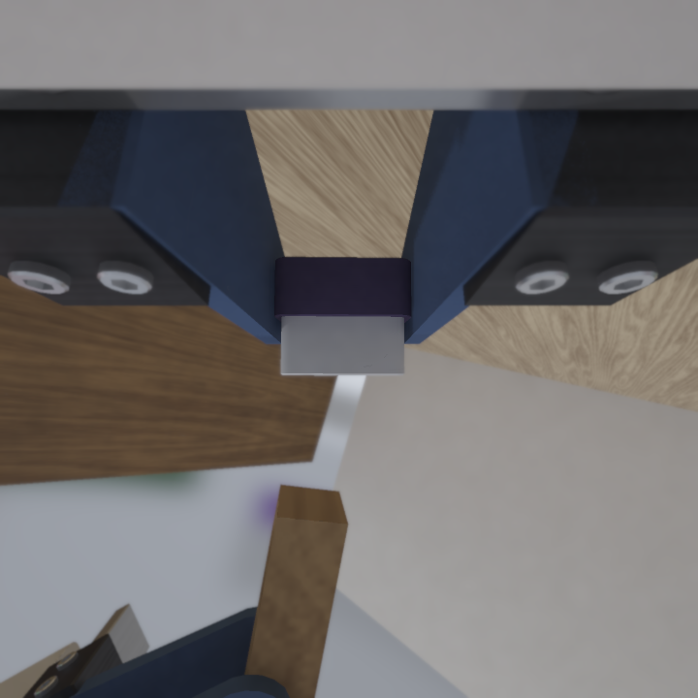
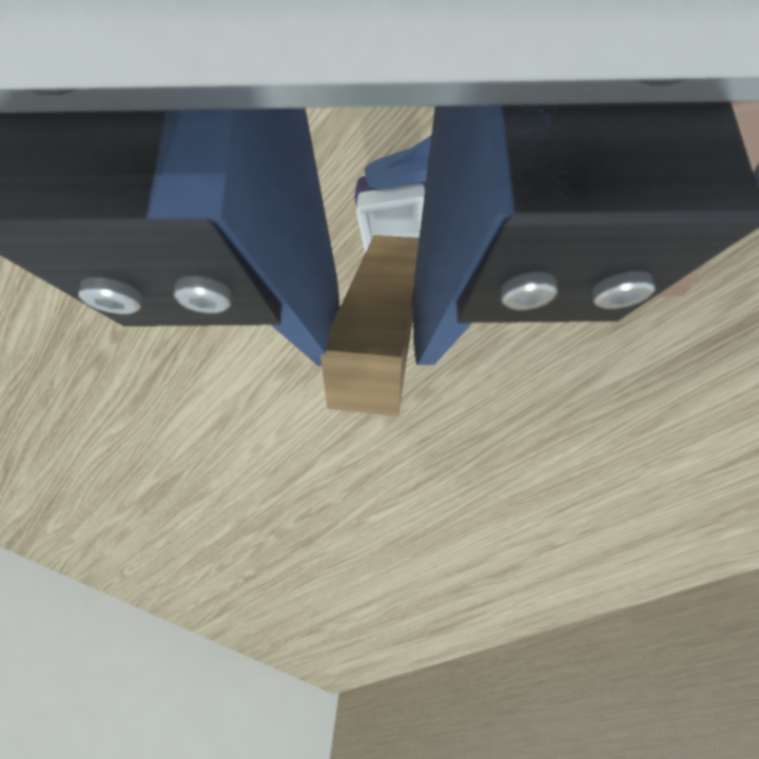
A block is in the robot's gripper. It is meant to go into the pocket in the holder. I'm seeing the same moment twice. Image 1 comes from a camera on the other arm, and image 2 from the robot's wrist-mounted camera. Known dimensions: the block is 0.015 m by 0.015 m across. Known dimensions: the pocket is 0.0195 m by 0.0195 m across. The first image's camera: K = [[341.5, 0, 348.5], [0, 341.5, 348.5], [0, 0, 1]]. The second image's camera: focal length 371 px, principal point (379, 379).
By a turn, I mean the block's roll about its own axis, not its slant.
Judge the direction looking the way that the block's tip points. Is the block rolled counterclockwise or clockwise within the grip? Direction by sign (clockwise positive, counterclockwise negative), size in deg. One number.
+1

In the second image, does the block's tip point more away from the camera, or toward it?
Away
